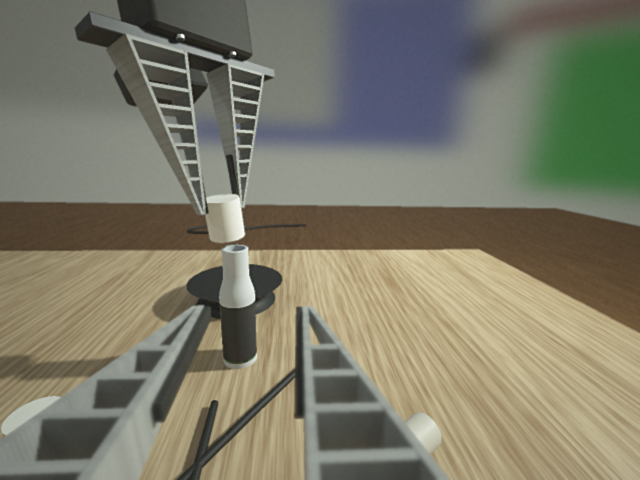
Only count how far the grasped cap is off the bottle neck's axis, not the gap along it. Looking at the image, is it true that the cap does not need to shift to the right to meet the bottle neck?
No

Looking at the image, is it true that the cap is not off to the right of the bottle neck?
Yes

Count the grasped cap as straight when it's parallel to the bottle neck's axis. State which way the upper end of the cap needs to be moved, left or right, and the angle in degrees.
Right, 6 degrees

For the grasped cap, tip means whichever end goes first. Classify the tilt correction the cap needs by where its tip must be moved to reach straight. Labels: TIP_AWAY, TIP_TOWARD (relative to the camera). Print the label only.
TIP_TOWARD

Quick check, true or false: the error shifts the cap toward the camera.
False

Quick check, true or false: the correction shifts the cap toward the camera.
True
